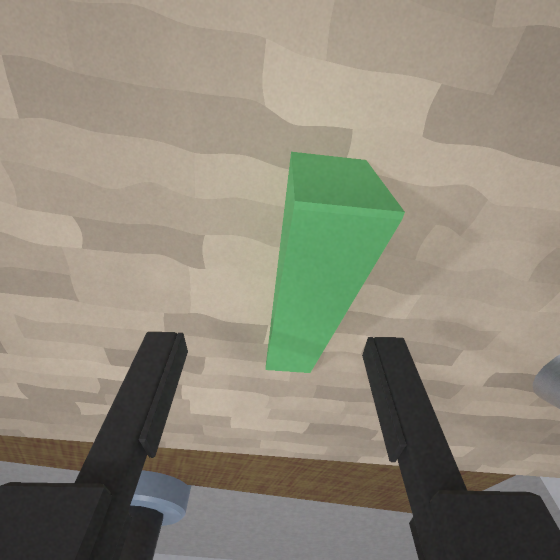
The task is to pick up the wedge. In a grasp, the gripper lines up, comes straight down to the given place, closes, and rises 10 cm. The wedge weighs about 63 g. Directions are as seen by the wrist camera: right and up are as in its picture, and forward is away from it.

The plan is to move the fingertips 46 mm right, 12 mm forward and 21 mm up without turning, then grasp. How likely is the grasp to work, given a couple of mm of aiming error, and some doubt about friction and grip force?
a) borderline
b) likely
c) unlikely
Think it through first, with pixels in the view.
Open fingertips: (315, 281) and (474, 285)
Their height above the table: 16 mm
Way in: a finger hits the wedge at (318, 295).
Answer: c
